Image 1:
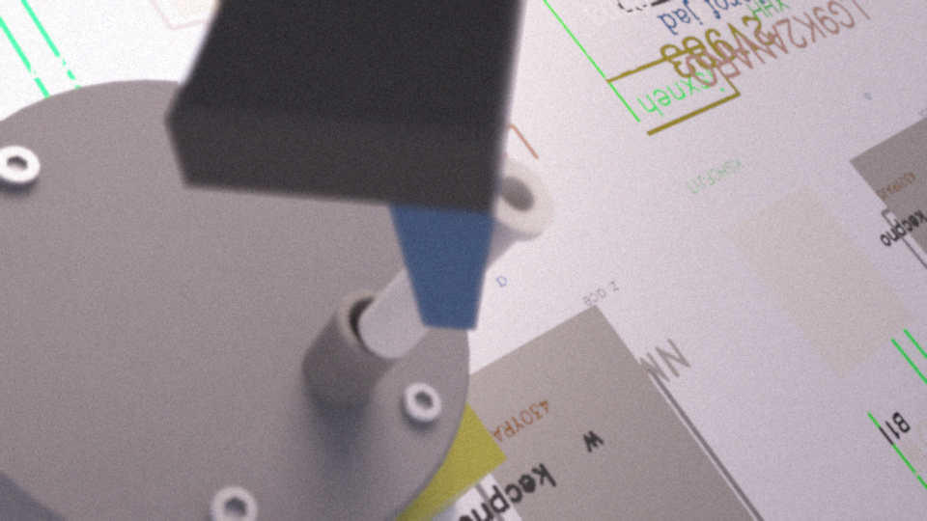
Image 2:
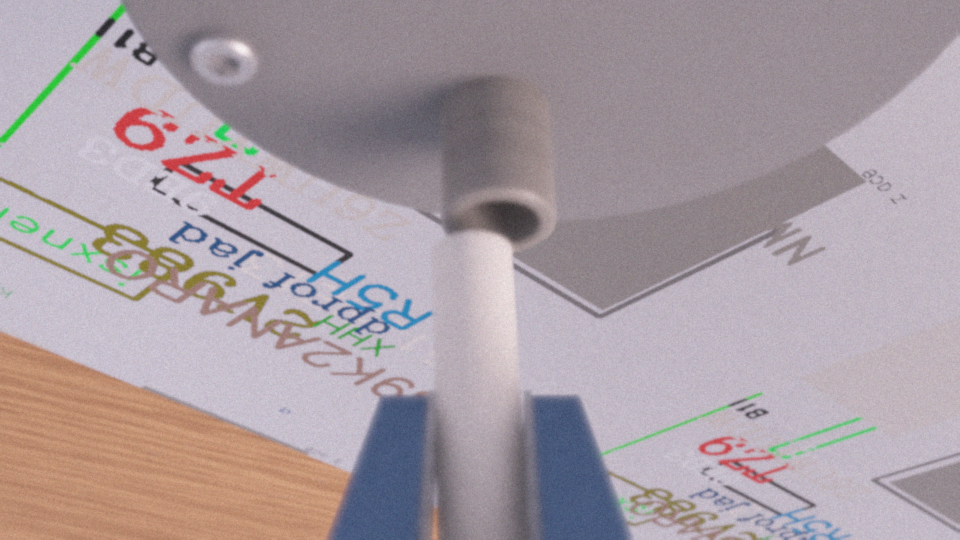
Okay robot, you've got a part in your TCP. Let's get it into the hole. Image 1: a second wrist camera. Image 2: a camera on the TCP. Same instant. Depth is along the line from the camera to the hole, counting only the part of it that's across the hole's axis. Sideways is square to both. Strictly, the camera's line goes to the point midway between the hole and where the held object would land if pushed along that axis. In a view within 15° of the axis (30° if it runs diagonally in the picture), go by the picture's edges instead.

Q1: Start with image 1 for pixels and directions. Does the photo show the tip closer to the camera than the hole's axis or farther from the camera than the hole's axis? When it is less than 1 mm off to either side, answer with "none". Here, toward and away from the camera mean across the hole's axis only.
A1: closer
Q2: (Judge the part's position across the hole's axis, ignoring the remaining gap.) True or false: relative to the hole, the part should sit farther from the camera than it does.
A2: True
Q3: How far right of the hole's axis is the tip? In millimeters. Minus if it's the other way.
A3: 1.7
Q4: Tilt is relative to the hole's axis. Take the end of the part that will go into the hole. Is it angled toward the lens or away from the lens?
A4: Toward the lens
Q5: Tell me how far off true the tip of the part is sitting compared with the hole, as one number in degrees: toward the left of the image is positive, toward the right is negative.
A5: 2°
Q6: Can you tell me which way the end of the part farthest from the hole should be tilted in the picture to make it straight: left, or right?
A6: Left
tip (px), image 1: [385, 332]
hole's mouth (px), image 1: [376, 323]
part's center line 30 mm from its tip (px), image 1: [501, 209]
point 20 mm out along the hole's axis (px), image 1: [438, 246]
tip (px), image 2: [471, 251]
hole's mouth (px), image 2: [498, 225]
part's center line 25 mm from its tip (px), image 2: [481, 501]
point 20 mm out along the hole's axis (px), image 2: [504, 411]
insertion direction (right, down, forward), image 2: [-0.02, -0.85, 0.53]
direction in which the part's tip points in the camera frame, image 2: [-0.04, -0.88, 0.48]
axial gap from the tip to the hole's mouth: 2.6 mm
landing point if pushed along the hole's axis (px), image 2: [471, 230]
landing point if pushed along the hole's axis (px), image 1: [378, 341]
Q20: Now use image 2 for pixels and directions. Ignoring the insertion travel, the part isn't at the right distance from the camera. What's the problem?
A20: It's too far from the camera.
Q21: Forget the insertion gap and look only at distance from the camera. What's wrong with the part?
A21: Too far from the camera.
